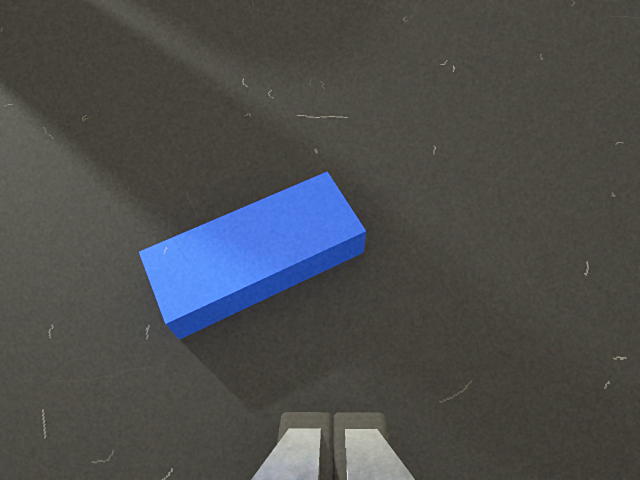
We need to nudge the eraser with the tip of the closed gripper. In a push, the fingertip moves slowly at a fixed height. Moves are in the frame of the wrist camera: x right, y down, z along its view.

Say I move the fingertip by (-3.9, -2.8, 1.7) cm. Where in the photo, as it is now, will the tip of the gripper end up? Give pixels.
(178, 295)

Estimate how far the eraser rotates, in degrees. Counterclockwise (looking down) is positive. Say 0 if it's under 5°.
-21

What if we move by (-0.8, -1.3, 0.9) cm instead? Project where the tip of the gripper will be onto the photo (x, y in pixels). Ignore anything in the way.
(299, 360)

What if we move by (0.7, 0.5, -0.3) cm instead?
(366, 458)

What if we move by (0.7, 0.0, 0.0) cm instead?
(363, 429)
